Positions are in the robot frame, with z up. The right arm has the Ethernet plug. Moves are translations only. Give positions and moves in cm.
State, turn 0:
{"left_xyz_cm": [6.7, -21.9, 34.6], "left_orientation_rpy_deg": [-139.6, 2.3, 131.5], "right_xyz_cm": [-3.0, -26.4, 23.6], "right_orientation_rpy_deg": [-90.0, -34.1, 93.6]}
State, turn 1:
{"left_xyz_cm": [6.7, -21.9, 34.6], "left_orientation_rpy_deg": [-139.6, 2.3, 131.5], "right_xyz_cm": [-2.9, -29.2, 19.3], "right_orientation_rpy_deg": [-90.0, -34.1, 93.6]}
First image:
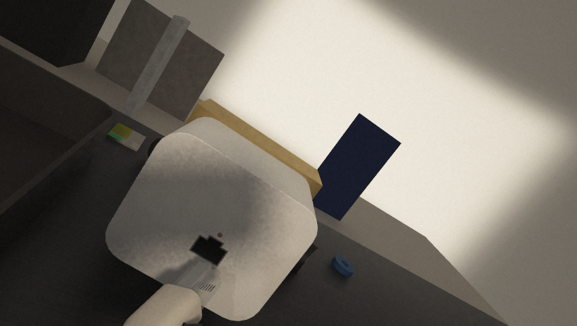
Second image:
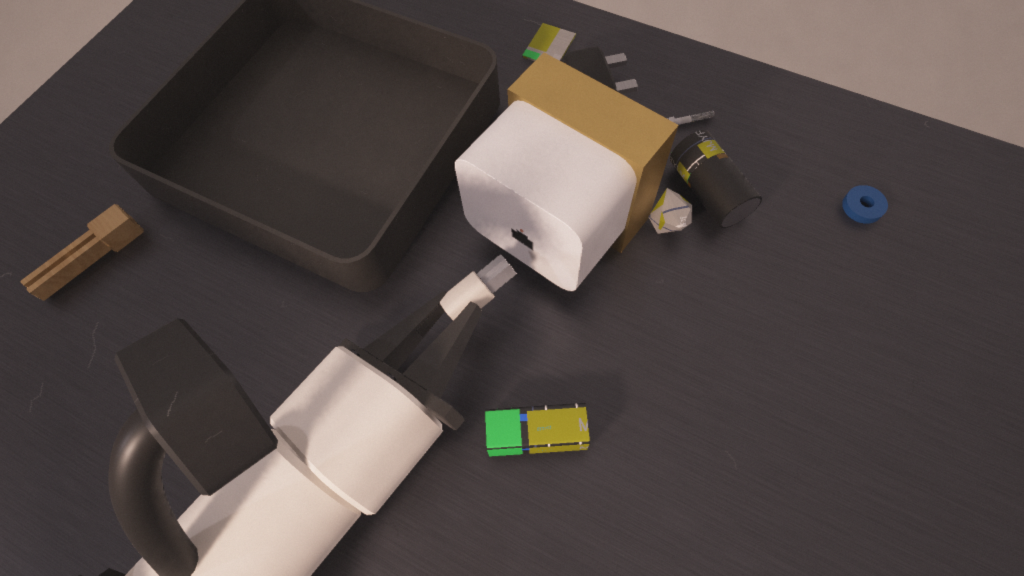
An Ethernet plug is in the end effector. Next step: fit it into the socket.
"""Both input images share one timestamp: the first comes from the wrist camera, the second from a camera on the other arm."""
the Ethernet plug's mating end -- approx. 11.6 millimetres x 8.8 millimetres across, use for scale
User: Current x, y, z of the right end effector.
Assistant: [-2.9, -29.2, 19.3]
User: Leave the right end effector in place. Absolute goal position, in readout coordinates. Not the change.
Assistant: [-2.9, -29.2, 19.3]
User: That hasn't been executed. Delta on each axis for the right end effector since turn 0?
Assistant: [0.1, -2.8, -4.3]
